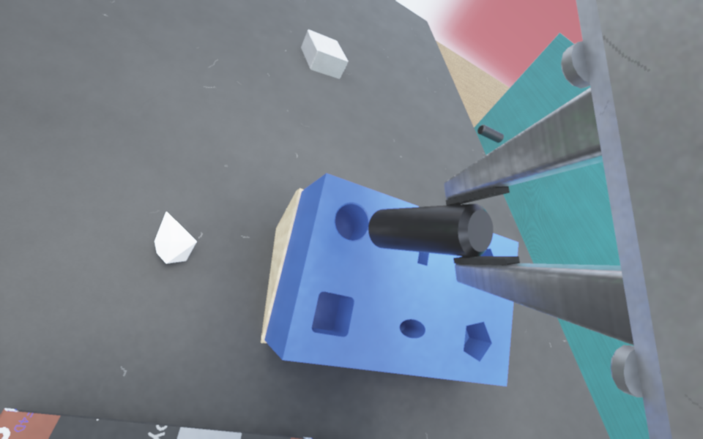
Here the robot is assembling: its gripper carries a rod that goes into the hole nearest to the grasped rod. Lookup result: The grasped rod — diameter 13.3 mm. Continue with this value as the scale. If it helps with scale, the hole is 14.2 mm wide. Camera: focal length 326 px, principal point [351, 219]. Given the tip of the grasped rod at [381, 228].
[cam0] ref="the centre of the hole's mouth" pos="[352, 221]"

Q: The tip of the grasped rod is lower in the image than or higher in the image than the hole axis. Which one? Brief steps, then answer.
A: Tip at [381, 228], hole at [352, 221]
Gap along the axis ≈ 15.6 mm
Pushed straight in, it lands at [360, 232]
Its miss has a component of 12.6 px toward the bottom of the picture
Scale that way ≈ 2.62 px/mm
Offset = 12.6 / 2.62 = 4.8 mm
=> Lower
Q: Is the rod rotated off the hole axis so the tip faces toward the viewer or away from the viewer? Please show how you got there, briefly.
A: Tip at [381, 228]
30 mm back along its center line: [453, 230]
If it were straight, that would be at [440, 216]
The difference has a component of 10.9 px away from the viewer
At about 2.97 px/mm, that's 10.9 / 2.97 = 3.7 mm
Its rear end leans asin(3.7 / 30) = 7° that way, so its tip points toward the viewer
=> Toward
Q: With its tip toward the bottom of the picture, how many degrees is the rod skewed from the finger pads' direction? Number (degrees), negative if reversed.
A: -6
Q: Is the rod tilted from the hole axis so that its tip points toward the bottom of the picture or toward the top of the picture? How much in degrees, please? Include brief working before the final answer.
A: Tip at [381, 228]
30 mm back along its center line: [453, 230]
If it were straight, that would be at [440, 216]
The difference has a component of 17.1 px toward the bottom of the picture
At about 3.85 px/mm, that's 17.1 / 3.85 = 4.4 mm
Its rear end leans asin(4.4 / 30) = 8° that way, so its tip points toward the top of the picture
=> 8° up
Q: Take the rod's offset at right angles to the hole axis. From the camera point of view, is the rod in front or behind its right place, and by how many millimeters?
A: Behind, 2.1 mm
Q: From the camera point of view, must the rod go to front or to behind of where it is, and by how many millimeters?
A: To front, 2.1 mm
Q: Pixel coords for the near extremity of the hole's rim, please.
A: [336, 225]
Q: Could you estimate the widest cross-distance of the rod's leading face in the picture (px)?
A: 30
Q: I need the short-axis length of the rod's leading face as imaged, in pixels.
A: 23
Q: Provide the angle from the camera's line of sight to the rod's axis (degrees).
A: 39
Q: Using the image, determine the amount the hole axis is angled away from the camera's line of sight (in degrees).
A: 26
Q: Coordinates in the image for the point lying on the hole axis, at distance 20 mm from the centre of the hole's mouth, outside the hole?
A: [379, 214]
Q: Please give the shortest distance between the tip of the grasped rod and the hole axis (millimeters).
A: 5.2
